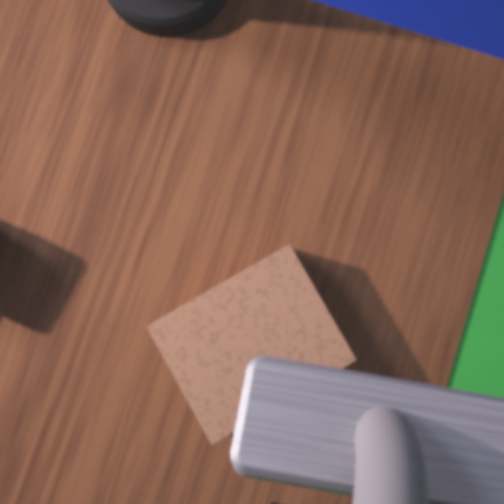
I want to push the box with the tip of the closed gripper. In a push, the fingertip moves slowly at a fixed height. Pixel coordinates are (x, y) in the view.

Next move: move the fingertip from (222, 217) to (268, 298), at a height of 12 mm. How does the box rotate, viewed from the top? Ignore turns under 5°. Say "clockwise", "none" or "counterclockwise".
clockwise

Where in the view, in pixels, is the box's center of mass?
(252, 339)
